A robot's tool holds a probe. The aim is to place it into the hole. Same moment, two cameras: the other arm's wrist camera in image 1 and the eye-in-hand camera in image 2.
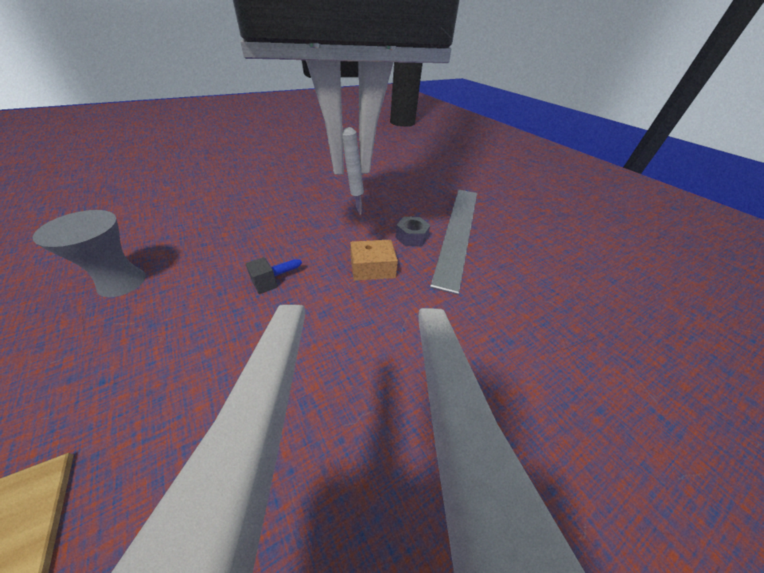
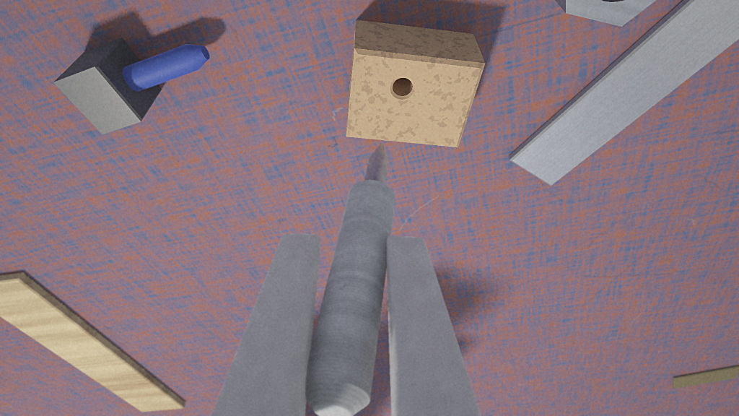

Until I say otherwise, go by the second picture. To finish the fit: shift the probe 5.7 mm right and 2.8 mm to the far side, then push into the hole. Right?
Not yet. Swing the probe's back end 7 deg right, pivoting on its tip. Then make that move, and slide it straight in.
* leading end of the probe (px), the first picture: (360, 215)
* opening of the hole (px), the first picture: (368, 246)
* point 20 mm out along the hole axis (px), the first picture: (369, 223)
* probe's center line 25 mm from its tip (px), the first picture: (355, 180)
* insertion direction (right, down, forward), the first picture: [-0.04, 0.70, 0.71]
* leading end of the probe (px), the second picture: (381, 144)
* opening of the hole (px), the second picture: (402, 88)
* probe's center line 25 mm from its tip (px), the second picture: (365, 231)
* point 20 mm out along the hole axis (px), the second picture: (407, 134)
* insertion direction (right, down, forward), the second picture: [-0.01, -0.71, 0.71]
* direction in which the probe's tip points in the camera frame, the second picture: [0.12, -0.69, 0.72]
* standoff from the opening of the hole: 26.4 mm
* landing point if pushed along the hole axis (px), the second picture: (379, 80)
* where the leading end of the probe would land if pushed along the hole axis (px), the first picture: (360, 246)
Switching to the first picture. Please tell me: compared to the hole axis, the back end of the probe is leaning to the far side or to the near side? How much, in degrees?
1 deg to the near side
